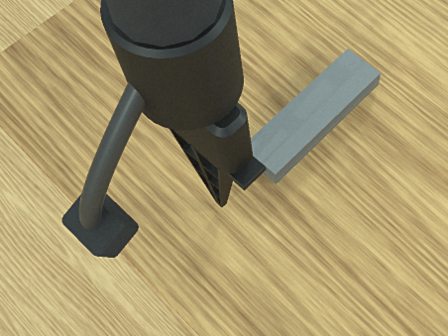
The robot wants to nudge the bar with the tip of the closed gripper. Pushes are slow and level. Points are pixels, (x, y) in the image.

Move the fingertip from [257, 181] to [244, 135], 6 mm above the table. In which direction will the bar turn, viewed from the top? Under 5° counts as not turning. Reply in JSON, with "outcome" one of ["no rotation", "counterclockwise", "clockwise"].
{"outcome": "clockwise"}
